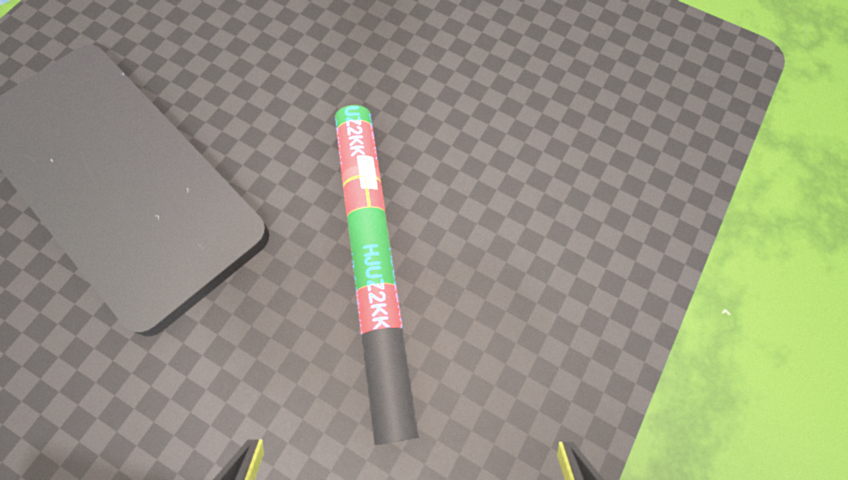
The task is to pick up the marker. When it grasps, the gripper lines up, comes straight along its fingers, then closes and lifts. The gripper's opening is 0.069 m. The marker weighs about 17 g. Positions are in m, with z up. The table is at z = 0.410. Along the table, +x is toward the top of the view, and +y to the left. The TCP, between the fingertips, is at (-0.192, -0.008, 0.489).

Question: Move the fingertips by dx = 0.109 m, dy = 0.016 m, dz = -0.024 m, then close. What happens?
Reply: The fingers miss it, and close on air.

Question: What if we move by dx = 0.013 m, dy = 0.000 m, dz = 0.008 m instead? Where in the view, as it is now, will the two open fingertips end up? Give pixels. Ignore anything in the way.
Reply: (260, 384) and (562, 387)

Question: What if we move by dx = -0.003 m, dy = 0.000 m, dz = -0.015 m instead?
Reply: (276, 460) and (544, 462)

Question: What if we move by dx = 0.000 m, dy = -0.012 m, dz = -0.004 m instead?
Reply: (316, 446) and (600, 448)
